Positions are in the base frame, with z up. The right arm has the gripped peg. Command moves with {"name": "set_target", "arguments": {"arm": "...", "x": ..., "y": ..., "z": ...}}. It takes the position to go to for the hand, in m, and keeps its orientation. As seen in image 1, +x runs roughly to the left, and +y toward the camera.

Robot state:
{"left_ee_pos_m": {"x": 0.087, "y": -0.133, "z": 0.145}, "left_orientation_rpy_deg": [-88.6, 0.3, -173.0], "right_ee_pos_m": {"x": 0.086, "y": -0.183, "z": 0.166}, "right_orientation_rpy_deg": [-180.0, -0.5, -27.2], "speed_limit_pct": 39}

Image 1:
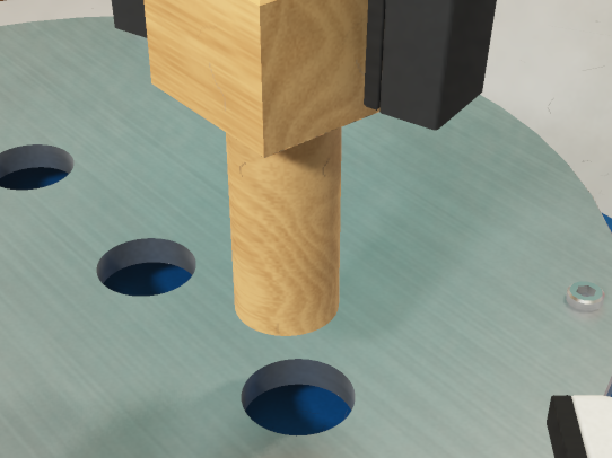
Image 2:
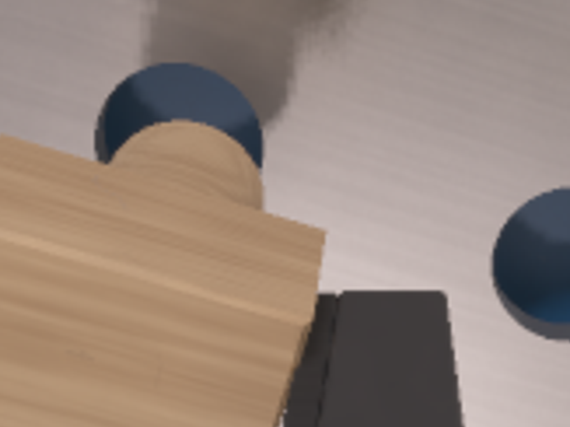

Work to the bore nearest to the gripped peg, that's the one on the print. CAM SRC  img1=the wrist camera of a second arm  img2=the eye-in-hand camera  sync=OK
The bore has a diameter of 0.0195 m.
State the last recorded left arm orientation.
[-88.6, 0.3, -173.0]
